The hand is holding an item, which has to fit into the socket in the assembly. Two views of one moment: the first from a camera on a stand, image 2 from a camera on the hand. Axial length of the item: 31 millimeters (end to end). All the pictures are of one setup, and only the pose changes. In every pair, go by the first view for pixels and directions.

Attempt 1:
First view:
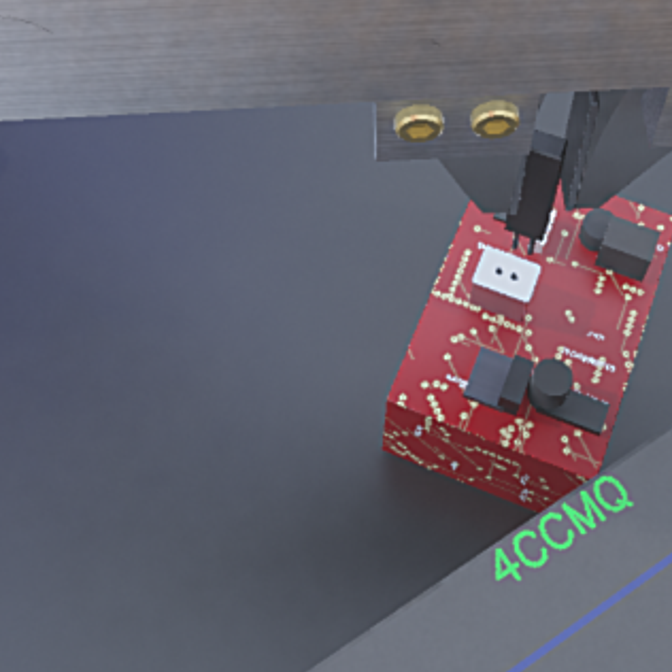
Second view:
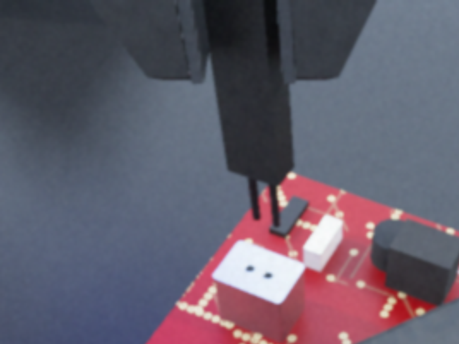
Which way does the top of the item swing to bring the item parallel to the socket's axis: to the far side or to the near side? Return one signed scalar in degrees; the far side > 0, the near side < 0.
0

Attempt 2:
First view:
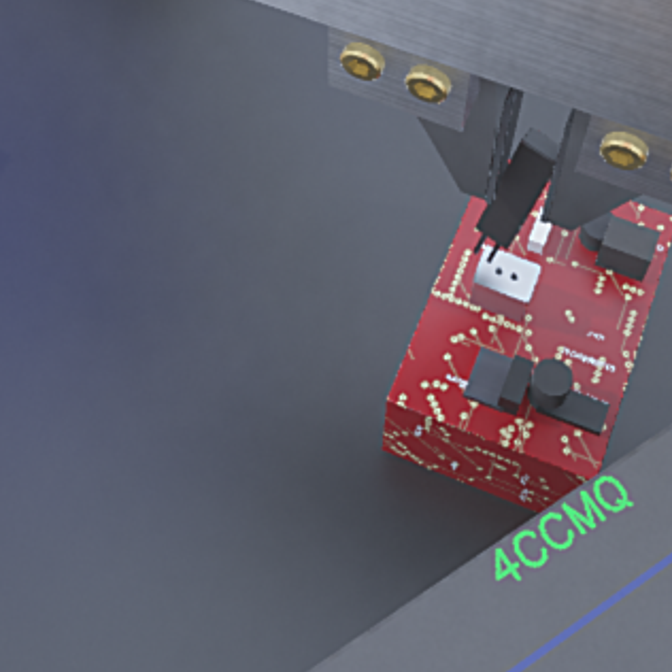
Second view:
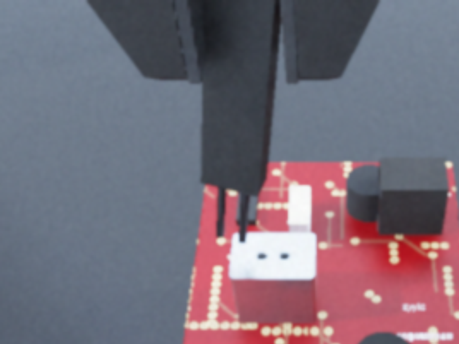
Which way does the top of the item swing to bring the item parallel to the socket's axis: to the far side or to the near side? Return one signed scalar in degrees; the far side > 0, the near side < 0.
-7
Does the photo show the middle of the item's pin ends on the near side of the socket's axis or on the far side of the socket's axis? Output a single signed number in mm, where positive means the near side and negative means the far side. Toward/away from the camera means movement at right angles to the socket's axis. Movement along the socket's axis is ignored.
-0.7

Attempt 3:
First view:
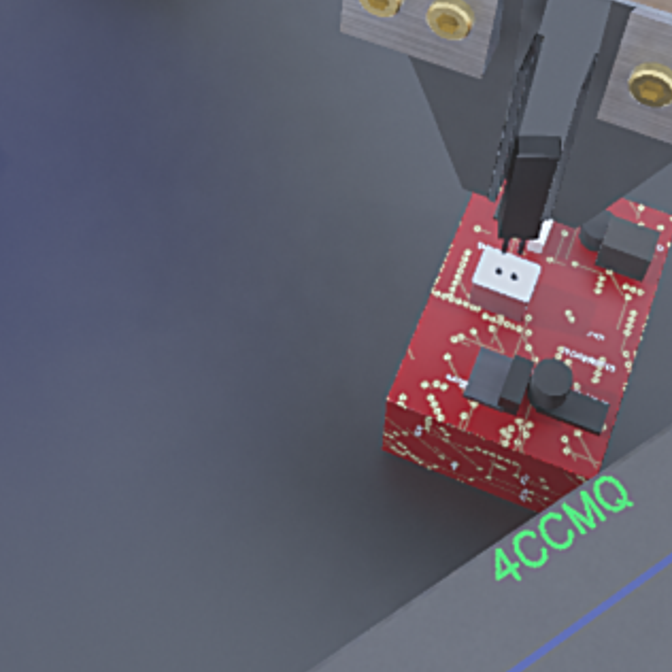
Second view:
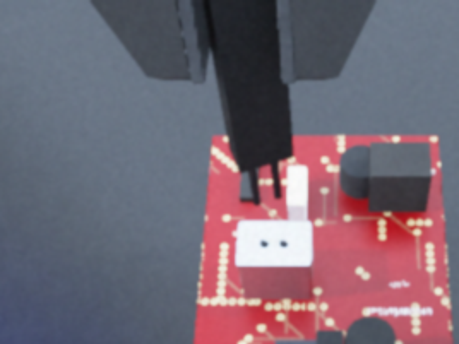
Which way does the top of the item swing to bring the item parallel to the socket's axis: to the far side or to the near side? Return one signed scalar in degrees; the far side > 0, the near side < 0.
0
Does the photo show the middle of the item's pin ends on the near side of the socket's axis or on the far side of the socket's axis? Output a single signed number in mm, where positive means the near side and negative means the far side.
+1.6

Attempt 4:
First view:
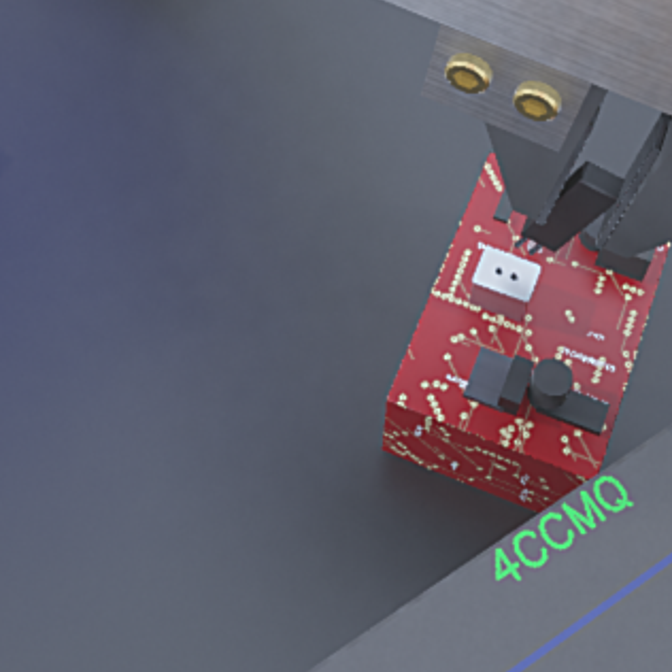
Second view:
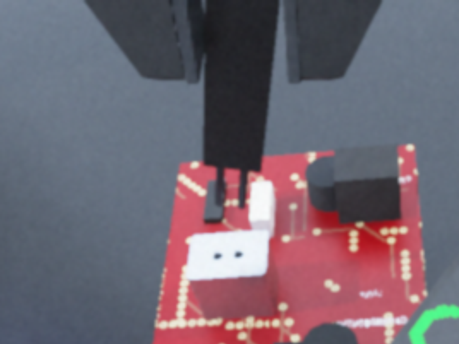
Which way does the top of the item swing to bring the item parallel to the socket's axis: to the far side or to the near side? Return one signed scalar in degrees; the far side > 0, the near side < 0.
+5
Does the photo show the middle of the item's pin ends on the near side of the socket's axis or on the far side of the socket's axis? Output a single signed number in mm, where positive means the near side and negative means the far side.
-2.1
